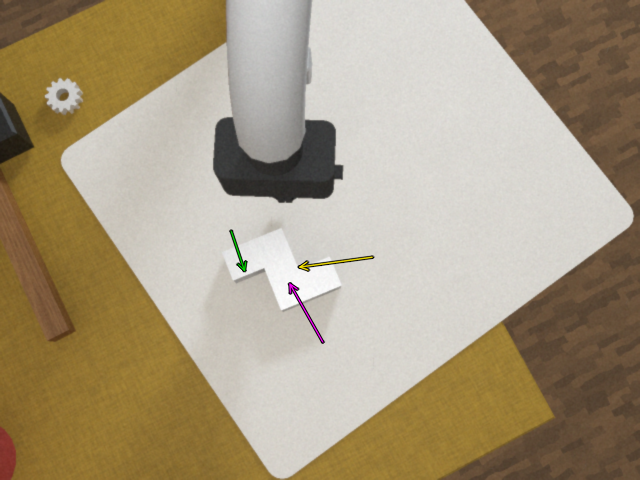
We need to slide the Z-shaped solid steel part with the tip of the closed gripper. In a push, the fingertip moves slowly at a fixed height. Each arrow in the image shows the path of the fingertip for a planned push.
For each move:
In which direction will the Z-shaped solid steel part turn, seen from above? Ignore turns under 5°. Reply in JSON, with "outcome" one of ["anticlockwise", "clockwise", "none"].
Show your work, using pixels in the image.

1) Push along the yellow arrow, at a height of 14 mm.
Center of mass: [282, 270]
Path: [372, 257] to [299, 267]
Looking along the push, its line passes 1 mm right of the center of mass.
That leaves almost no lever to turn it.
Answer: {"outcome": "none"}
